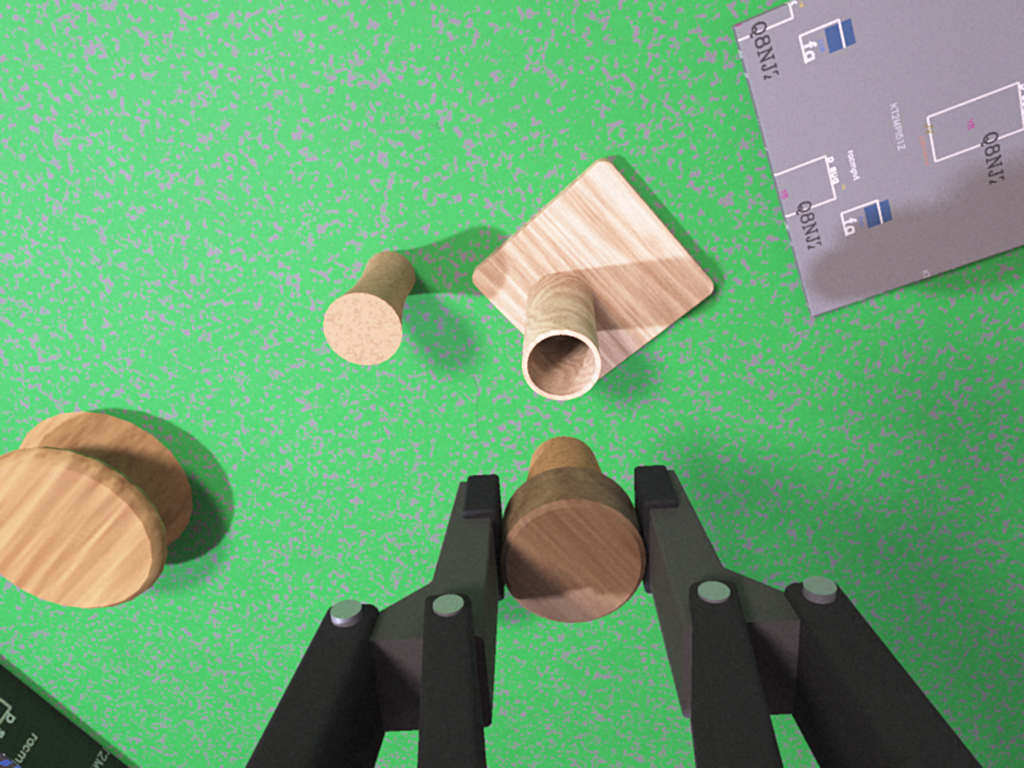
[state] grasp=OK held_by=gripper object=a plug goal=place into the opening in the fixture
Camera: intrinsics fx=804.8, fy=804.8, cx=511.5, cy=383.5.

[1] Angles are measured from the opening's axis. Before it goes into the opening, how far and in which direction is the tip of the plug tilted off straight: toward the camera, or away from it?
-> 6.6° away from the camera

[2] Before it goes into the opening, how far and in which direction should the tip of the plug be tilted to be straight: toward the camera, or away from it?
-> 6.6° toward the camera

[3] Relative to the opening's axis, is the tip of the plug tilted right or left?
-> left

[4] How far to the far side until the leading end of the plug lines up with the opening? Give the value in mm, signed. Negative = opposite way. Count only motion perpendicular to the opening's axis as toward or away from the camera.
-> 0.0
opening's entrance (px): x=561, y=365
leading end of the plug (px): x=563, y=466
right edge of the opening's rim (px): x=595, y=364
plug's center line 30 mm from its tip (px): x=570, y=537
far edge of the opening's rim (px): x=562, y=395
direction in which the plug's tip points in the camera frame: [0.01, -0.36, 0.93]
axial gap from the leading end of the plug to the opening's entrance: 50.9 mm
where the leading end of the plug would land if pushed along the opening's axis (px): x=560, y=365
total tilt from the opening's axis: 6.9°
